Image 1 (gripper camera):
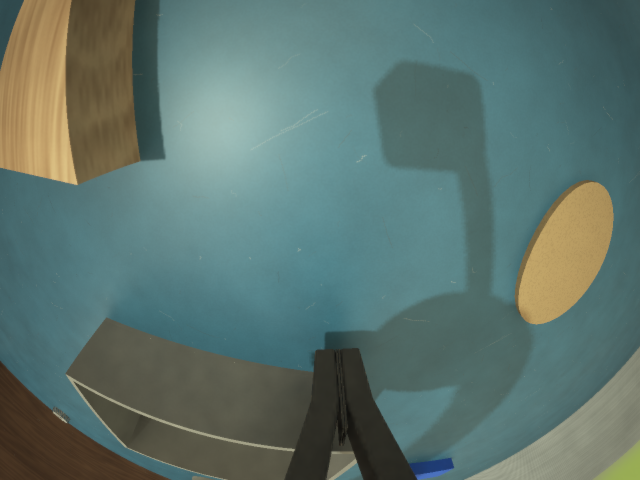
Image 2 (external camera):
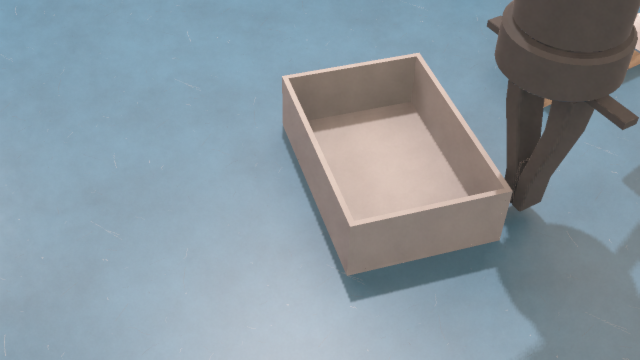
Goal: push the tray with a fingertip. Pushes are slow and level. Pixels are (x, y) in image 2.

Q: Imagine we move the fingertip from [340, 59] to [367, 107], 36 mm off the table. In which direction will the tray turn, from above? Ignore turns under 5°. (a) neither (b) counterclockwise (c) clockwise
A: a
